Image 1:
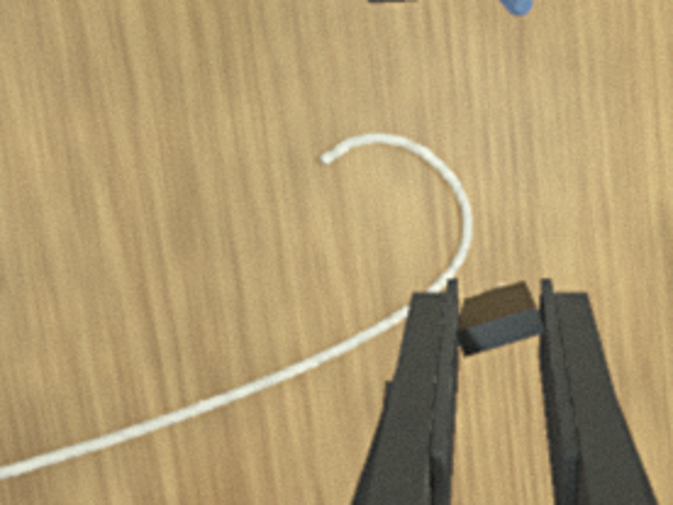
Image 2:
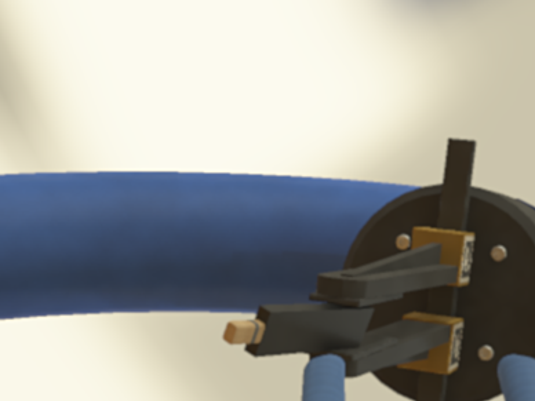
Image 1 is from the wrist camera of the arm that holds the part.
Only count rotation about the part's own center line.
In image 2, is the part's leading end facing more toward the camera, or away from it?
toward
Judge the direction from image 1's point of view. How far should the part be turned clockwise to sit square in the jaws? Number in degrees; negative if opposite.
17
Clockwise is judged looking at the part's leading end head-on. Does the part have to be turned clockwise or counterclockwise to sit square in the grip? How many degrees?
17° counterclockwise
